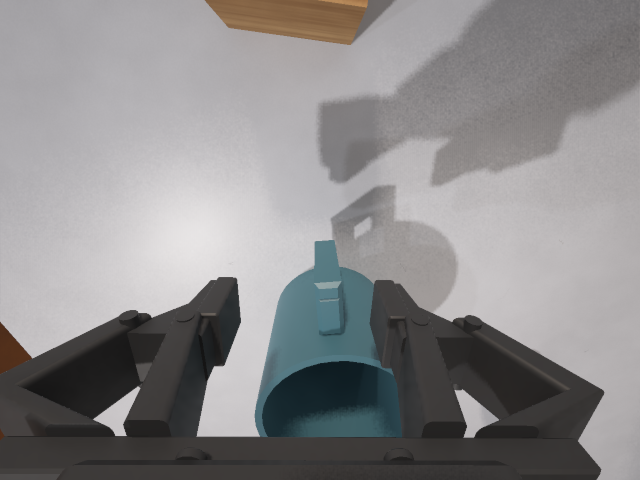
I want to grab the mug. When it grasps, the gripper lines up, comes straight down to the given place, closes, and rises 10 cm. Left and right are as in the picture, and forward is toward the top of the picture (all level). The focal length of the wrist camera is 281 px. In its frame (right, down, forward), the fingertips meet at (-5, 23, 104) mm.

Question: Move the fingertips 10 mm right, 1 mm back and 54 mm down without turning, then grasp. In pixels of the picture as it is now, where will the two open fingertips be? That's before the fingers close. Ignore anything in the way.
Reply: (282, 245) and (371, 247)

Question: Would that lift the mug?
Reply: Yes

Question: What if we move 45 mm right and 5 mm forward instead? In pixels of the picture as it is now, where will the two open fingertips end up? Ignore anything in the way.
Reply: (362, 288) and (494, 290)

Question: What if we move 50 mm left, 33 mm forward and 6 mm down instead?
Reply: (86, 210) and (230, 214)

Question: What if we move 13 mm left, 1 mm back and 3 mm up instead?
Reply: (202, 307) and (338, 309)

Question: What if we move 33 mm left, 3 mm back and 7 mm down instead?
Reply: (159, 297) and (284, 299)
